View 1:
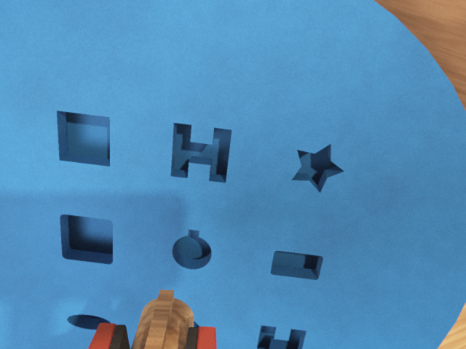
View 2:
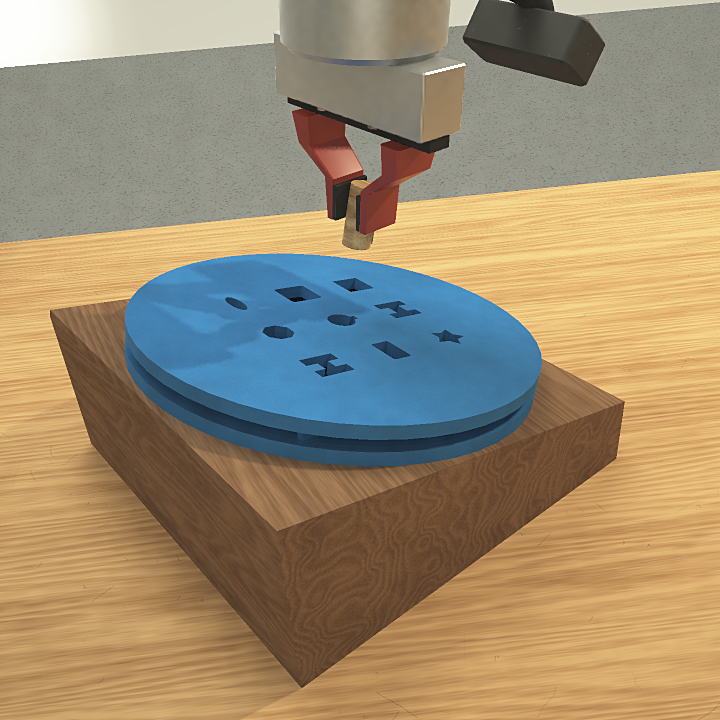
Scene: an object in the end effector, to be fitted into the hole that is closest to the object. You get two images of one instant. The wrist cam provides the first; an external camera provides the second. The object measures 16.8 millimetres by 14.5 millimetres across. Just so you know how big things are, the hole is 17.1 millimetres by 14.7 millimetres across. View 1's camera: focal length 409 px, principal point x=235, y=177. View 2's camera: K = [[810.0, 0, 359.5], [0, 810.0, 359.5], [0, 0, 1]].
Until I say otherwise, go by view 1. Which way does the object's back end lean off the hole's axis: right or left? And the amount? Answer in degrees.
2.6° right
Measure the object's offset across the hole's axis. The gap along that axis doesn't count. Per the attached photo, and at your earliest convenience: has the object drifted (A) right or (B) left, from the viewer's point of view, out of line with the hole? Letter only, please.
B
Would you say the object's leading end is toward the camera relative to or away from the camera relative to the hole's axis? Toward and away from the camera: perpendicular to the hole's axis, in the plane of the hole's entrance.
Toward
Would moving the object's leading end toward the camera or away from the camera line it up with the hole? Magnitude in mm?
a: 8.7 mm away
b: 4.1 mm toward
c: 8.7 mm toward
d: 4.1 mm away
d
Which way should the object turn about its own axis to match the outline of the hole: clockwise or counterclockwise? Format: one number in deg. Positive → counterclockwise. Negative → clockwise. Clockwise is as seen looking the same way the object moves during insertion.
-4.3
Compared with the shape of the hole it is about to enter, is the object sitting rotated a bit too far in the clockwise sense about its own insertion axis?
No
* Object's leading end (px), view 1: x=168, y=317
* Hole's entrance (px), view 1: x=191, y=252
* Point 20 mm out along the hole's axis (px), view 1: x=183, y=286
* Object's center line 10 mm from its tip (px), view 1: x=162, y=344
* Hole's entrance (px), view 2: x=341, y=320
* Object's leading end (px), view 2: x=356, y=245
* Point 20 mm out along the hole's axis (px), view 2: x=346, y=283
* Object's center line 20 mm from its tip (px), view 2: x=362, y=206
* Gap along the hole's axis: 39.5 mm
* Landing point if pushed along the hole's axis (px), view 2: x=346, y=317
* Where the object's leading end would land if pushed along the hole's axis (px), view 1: x=189, y=242
